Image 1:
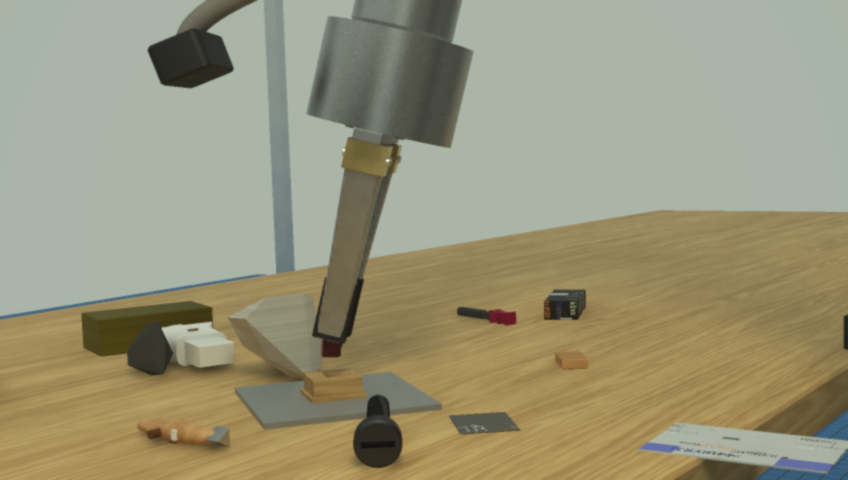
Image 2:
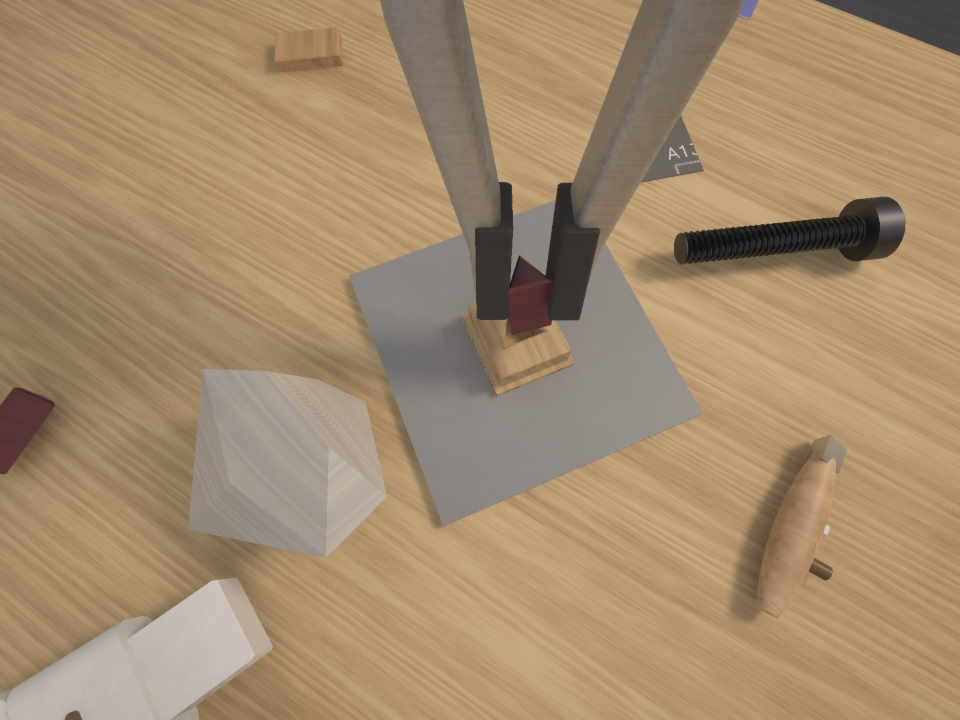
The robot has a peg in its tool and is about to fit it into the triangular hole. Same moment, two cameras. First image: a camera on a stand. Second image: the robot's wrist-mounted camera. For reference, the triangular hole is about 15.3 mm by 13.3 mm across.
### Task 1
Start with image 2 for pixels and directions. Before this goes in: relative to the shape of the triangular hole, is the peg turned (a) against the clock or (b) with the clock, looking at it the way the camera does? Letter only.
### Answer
b
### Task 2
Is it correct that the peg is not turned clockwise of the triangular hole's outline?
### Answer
No
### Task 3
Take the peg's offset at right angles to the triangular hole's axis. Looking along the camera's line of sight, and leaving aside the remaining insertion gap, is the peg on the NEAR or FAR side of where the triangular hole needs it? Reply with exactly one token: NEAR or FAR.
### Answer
NEAR
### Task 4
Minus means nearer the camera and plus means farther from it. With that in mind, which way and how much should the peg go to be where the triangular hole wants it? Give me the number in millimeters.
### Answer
+1.7 mm
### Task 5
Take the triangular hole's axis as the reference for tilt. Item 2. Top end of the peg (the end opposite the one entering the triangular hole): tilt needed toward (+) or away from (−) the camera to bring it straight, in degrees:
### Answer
4°
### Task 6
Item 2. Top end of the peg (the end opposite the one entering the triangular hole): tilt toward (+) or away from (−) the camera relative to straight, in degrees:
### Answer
-4°
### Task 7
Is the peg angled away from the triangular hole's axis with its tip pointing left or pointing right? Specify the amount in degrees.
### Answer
right, 6 degrees
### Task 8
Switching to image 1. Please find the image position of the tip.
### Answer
(327, 356)
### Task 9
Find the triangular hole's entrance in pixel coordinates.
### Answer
(332, 374)
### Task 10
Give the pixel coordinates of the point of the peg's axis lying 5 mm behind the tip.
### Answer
(328, 348)
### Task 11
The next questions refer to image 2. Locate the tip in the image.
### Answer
(528, 321)
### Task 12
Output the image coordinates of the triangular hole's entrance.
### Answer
(518, 328)
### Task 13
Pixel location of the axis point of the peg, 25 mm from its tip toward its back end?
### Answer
(526, 279)
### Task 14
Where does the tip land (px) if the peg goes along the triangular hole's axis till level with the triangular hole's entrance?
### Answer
(526, 333)
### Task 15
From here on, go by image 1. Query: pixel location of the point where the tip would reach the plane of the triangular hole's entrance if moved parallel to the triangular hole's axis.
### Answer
(328, 375)
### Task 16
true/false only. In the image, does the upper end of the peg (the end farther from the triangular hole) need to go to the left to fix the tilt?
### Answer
true
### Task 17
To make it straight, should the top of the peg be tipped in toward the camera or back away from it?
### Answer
It should be tipped 5 degrees in toward the camera.
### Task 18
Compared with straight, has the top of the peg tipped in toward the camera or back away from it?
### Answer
It has tipped 5 degrees back away from the camera.
